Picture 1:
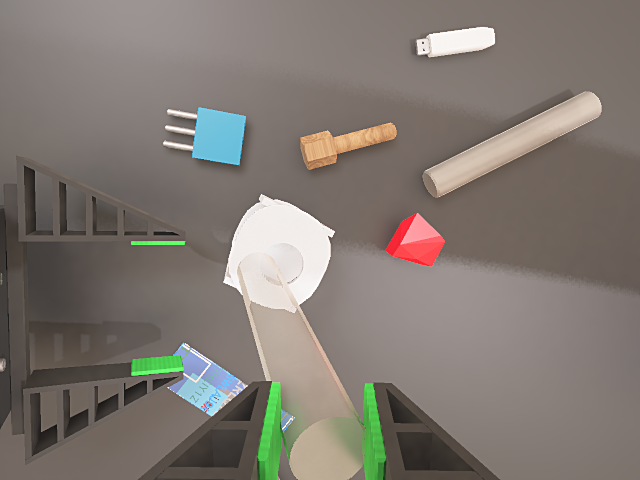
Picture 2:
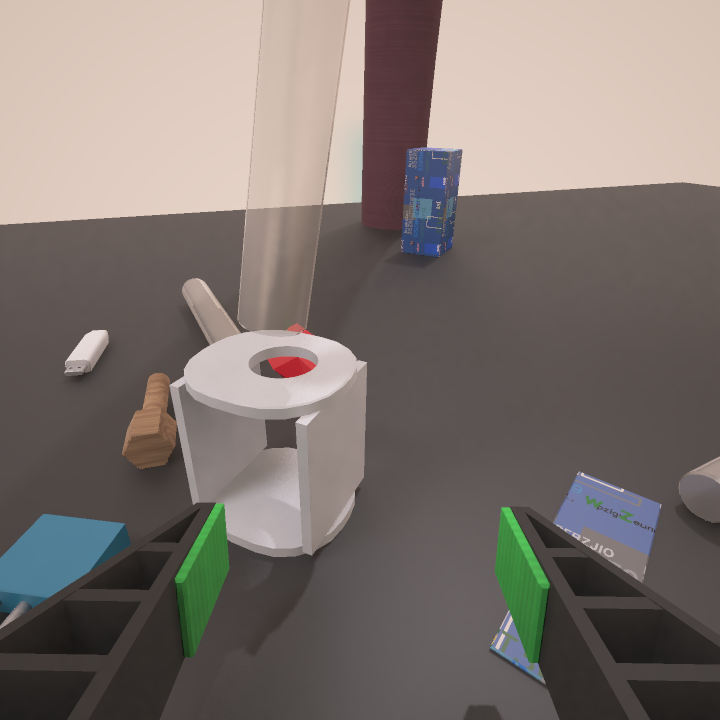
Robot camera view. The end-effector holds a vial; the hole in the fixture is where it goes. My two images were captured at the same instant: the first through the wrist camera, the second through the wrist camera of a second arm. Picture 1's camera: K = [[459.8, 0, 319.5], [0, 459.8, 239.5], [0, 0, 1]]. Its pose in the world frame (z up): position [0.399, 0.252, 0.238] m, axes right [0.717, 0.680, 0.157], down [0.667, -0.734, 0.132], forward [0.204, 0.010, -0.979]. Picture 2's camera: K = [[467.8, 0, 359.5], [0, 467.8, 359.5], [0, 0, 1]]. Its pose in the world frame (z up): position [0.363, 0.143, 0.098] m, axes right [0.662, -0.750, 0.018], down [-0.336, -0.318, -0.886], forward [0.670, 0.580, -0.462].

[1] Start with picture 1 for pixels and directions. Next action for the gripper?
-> Tilt the vial's rear end 6 degrees left and 9 degrees up in the image, pivoting on its leading end. Move the vial 11.3 mm right. Then slide it straight in.

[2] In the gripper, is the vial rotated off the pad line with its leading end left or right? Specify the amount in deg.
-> 16 degrees left
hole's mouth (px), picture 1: (282, 264)
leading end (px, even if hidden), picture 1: (257, 270)
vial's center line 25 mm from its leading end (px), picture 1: (266, 294)
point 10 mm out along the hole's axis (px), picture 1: (283, 268)
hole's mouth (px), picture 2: (283, 361)
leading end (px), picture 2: (272, 326)
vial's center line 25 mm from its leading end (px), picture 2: (283, 220)
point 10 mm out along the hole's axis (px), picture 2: (281, 328)
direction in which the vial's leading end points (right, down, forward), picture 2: [-0.17, 0.92, 0.35]
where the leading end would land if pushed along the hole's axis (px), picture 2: (276, 381)
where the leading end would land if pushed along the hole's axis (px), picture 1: (256, 263)
